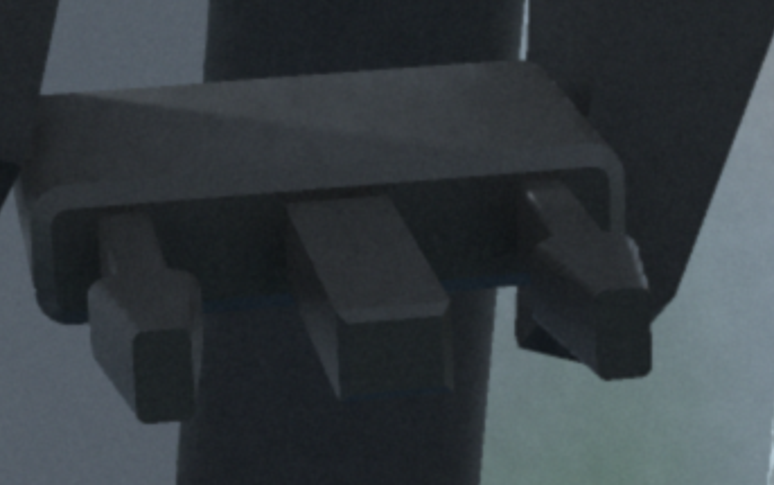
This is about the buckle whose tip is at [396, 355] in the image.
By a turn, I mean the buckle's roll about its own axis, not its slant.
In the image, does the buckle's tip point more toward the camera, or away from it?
Toward
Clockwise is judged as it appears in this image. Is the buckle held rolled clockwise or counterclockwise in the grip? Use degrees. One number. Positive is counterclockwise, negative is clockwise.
+19
